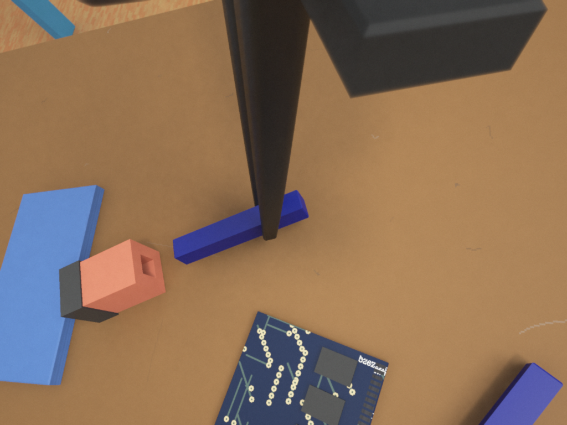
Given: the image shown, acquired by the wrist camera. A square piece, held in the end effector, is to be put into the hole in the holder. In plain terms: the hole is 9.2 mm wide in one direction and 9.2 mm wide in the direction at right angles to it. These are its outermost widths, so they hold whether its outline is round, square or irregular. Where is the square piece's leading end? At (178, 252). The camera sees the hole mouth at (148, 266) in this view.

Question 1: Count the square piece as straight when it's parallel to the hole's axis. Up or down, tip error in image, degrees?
Up 2.3°

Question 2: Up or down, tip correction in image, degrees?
Down 2.3°
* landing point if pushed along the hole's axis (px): (148, 266)
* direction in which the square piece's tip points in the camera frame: [-0.91, 0.36, 0.21]
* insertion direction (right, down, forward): [-0.90, 0.39, 0.19]
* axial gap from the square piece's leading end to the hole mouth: 16.1 mm

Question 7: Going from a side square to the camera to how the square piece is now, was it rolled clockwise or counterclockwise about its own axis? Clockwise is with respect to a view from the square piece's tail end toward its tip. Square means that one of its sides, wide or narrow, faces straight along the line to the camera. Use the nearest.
clockwise
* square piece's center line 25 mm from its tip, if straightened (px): (228, 230)
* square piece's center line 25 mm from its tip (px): (229, 232)

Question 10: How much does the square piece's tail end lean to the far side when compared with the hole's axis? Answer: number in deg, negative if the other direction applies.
-1.1
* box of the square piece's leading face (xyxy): [172, 241, 185, 263]
